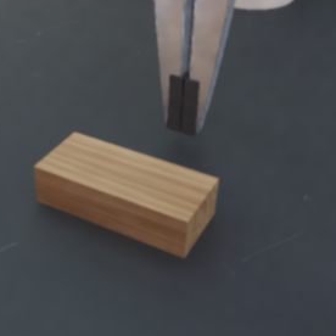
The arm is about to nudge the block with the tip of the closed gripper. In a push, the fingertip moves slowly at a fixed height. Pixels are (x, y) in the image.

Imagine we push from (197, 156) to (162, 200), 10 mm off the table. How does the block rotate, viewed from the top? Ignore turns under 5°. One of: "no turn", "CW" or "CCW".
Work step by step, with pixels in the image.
In the image, it goes mostly down.
The center of mass is at (124, 190).
The push's line passes right of the center of mass.
Pushing down, right of the center of mass, turns it clockwise.
Answer: CW
